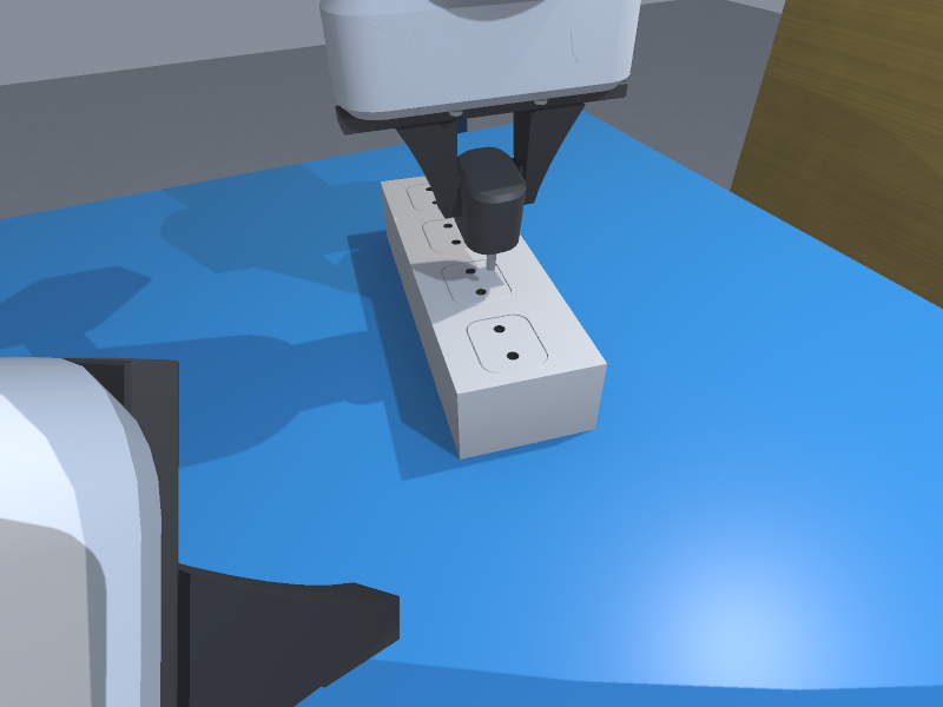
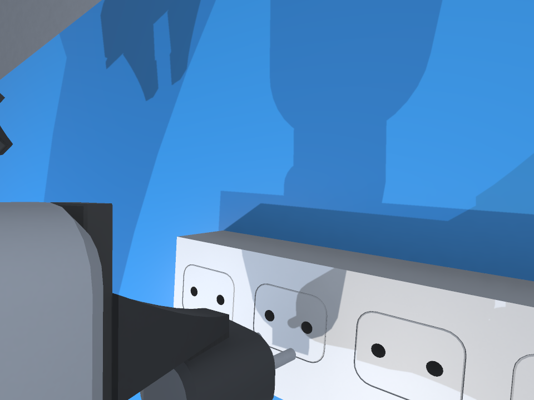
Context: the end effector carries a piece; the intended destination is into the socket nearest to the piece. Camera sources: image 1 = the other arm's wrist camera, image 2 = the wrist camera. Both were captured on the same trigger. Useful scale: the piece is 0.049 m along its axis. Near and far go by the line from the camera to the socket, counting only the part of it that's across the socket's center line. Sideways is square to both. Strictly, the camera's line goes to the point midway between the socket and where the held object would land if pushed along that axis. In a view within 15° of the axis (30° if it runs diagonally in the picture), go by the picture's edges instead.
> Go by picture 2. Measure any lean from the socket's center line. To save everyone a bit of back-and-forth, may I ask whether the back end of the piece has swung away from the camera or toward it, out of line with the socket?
Away
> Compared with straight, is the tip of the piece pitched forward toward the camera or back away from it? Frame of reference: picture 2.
The tip is pitched forward toward the camera.
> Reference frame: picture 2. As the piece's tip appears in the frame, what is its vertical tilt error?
Tip tilted down
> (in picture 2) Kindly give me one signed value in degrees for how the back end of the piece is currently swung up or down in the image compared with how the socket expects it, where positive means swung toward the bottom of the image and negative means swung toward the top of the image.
-10°
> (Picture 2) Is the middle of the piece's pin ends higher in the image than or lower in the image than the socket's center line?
Lower
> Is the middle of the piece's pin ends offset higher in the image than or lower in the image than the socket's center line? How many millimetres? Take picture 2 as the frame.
Lower, 5 mm
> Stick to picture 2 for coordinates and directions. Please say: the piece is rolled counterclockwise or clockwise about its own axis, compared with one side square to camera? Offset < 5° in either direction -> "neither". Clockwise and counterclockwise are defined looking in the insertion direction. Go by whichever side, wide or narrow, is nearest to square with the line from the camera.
Clockwise
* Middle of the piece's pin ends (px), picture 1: (483, 254)
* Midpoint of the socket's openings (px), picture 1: (475, 281)
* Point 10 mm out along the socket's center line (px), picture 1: (475, 264)
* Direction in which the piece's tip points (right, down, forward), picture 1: [-0.04, 0.58, 0.81]
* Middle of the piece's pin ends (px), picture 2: (275, 345)
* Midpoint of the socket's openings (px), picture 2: (287, 321)
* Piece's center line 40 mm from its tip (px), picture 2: (187, 382)
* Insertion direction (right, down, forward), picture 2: [0.53, 0.00, 0.85]
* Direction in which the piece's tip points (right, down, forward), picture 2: [0.72, 0.03, 0.69]
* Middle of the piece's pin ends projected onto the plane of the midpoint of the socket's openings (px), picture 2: (290, 333)
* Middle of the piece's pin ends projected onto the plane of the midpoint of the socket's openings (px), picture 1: (483, 277)
